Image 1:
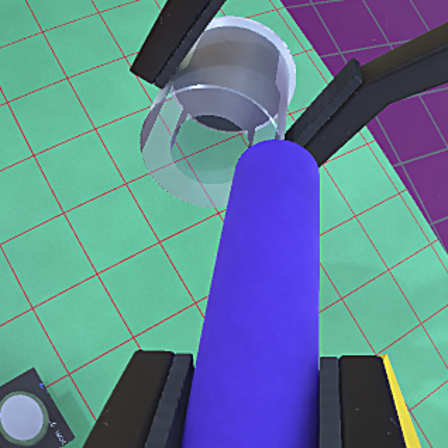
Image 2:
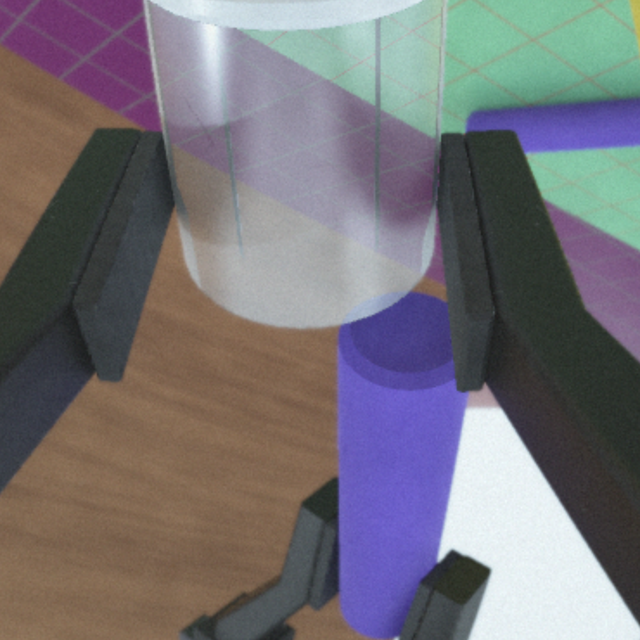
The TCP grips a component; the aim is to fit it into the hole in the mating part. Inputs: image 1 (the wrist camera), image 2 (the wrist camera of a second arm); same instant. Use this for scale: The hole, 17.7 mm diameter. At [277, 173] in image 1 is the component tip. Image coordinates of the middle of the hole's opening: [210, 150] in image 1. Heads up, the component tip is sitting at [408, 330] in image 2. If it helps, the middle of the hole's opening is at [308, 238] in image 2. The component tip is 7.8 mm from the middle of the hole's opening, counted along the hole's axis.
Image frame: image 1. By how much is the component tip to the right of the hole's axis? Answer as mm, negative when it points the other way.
14.8
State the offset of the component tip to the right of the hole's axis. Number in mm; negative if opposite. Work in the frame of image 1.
14.8
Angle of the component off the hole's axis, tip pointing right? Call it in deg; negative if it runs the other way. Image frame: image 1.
0
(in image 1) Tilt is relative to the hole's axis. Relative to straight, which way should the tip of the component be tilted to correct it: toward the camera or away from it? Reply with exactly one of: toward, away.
toward
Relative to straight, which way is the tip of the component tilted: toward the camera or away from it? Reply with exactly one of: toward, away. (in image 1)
away
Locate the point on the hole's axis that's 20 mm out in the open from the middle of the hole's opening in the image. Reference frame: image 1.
[195, 204]
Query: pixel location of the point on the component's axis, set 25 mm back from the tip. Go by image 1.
[269, 245]
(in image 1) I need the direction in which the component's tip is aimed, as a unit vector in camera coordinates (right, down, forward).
[0.02, -0.67, 0.74]
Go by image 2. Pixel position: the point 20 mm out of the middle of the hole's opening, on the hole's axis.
[315, 343]
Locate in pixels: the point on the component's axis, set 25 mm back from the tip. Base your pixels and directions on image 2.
[398, 446]
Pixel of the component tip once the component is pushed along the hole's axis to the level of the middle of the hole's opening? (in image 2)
[410, 285]
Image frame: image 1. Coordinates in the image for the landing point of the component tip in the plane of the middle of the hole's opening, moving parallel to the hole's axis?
[279, 153]
